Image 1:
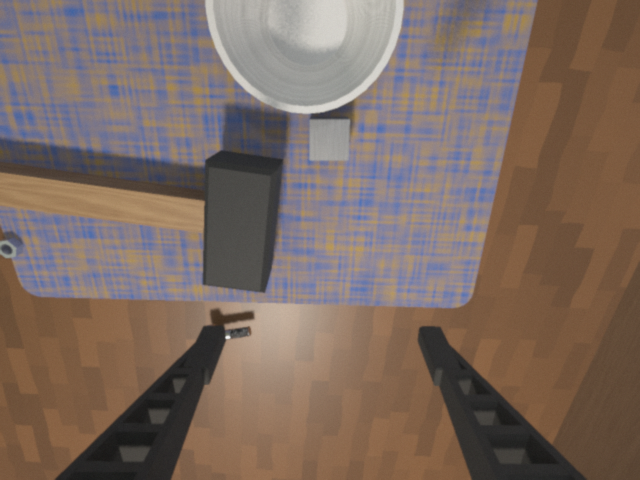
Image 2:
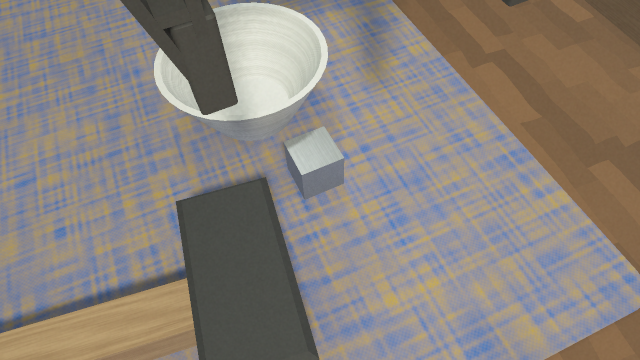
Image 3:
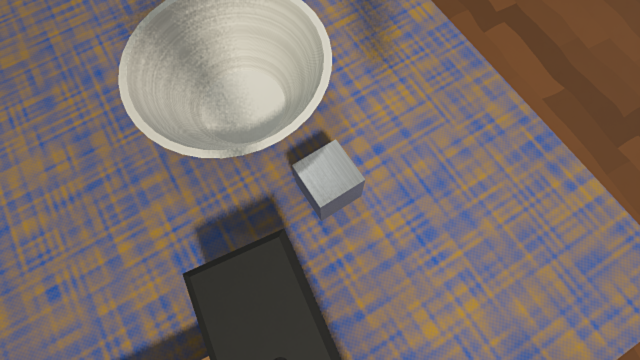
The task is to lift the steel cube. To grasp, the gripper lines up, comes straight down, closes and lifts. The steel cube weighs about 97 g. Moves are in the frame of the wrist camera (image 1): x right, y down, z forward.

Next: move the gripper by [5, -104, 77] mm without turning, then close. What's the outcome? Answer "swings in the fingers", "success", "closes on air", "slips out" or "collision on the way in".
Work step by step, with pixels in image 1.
Open fingertips: [268, 121] and [390, 121]
Their height above the table: 19 mm
Way in: clear.
The fingers overlap it by 5 mm from their tips.
Width at the pads: 22 mm
Once gripped, the pads press on it head-on.
Weight: about 97 g
Center of mass: [329, 137], 11 mm horizontally from the middle of where it's gripped
The pads can hold that.
Answer: success

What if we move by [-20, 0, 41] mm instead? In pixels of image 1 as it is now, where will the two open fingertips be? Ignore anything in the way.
[207, 311] and [353, 311]

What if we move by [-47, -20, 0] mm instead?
[98, 278] and [290, 279]

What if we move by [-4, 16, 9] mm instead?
[222, 366] and [401, 367]

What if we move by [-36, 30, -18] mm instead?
[98, 441] and [320, 443]

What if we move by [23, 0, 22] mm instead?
[293, 320] and [458, 320]

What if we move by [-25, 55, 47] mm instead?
[199, 419] and [341, 420]

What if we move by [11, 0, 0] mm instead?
[255, 332] and [447, 333]

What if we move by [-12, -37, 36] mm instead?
[220, 235] and [371, 236]
